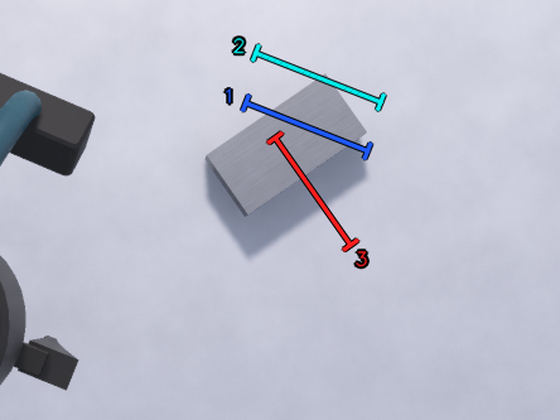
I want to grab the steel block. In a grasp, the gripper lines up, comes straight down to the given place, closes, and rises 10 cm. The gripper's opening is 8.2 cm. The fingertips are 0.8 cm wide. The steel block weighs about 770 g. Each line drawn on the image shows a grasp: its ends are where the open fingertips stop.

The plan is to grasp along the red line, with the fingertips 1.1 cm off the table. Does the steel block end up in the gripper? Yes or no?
No
